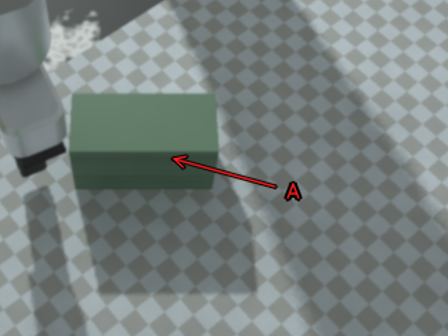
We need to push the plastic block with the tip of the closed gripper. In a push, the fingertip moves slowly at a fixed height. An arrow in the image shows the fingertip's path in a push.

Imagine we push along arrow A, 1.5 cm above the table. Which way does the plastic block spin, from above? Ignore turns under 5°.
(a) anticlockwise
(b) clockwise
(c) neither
c
